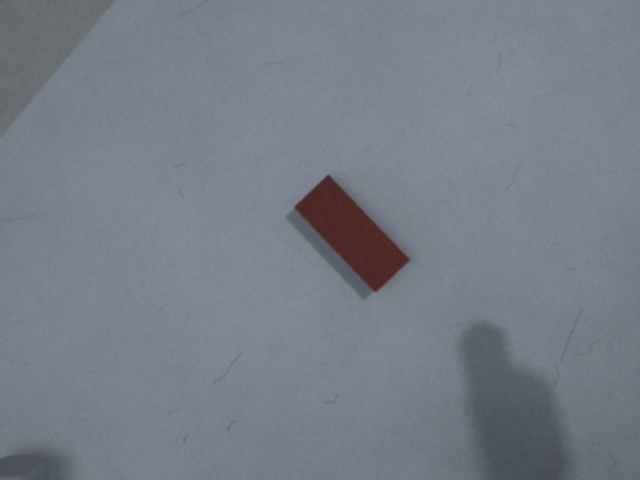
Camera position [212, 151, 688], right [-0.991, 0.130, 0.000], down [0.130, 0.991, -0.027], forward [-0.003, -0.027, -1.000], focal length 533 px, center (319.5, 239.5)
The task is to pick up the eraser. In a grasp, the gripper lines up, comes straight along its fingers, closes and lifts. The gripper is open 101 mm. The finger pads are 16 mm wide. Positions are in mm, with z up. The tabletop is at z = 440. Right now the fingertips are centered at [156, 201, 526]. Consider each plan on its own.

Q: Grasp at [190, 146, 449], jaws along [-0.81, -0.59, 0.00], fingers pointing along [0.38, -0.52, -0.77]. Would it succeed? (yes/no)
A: yes

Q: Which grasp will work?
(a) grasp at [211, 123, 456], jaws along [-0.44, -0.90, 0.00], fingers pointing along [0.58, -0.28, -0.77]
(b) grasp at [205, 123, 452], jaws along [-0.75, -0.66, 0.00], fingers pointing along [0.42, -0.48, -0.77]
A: (b)

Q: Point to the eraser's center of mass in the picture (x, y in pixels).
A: [351, 233]

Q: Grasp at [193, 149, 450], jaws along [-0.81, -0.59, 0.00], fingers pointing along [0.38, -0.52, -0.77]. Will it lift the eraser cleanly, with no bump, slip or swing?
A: Yes

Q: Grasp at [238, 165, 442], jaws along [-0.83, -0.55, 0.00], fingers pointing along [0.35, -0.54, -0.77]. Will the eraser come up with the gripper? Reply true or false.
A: false

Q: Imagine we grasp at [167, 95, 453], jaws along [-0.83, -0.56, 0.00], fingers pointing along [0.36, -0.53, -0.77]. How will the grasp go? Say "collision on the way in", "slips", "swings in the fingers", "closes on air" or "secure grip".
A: collision on the way in

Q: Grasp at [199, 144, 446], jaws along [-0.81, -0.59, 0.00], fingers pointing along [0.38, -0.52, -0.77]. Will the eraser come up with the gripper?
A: Yes

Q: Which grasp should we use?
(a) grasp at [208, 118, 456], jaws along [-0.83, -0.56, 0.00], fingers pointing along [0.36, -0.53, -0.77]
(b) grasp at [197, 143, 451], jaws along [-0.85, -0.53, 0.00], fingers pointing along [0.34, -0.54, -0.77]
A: (b)

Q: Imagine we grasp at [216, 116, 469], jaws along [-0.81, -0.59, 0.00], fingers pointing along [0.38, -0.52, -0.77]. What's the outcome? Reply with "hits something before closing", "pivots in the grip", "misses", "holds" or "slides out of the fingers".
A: misses

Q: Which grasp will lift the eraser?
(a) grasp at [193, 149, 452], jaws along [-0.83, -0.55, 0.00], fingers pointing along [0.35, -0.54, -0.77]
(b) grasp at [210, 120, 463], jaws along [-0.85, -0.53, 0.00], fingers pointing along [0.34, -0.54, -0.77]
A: (a)
